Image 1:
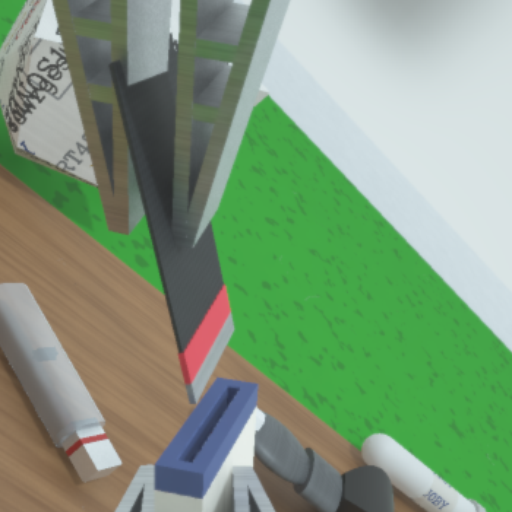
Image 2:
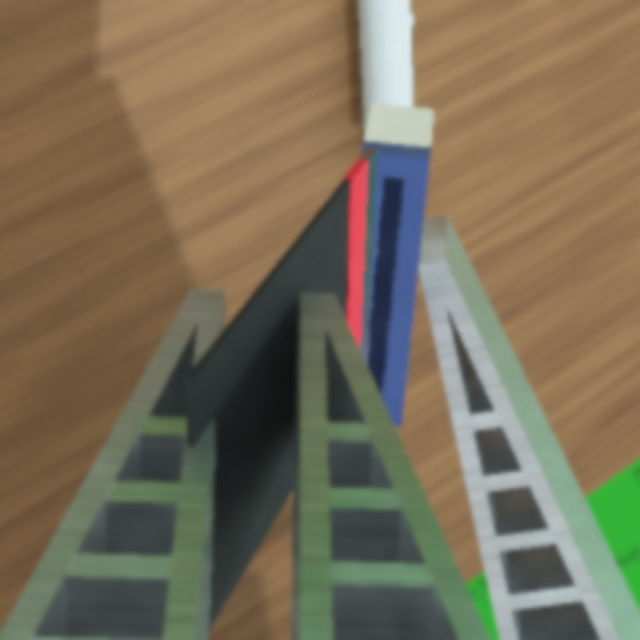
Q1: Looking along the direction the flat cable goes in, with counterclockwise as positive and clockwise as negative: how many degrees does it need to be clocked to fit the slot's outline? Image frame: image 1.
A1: -2°

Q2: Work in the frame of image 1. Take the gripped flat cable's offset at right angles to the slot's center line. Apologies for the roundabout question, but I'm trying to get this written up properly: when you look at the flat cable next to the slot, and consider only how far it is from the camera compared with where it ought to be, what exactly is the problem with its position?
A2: It's too far from the camera

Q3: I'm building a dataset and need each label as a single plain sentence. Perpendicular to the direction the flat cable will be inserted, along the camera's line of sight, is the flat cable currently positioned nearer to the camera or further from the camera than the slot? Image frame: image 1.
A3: It is positioned further from the camera.

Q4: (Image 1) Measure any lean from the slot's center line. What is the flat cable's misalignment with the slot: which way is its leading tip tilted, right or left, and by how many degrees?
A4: Right, 13 degrees

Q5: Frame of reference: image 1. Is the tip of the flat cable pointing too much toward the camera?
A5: No
